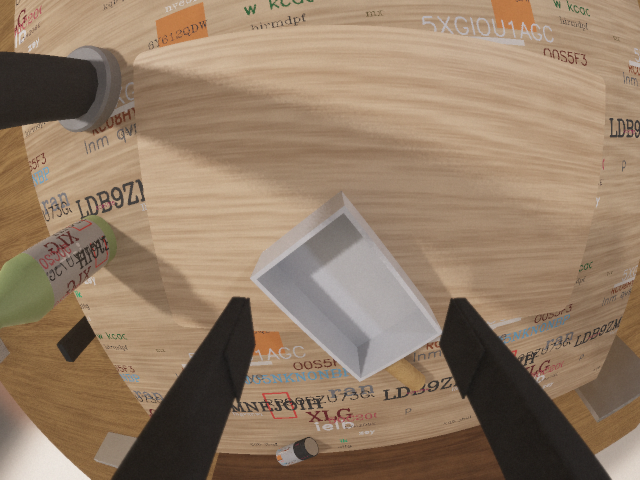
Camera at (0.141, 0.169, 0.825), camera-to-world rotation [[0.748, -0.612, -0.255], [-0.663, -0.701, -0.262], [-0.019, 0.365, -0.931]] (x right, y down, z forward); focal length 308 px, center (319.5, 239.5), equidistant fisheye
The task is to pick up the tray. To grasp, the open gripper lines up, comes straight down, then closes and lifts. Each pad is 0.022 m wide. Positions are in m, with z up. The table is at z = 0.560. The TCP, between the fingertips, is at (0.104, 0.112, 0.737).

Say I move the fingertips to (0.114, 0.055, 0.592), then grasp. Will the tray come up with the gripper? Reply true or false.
true
